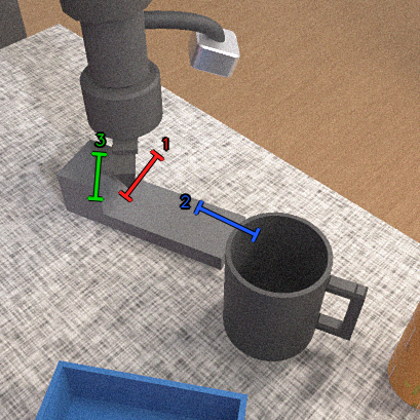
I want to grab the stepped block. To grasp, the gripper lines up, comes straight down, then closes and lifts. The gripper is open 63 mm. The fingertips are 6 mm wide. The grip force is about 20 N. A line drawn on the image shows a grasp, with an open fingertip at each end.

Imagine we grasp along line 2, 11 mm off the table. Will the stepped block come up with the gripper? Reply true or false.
false
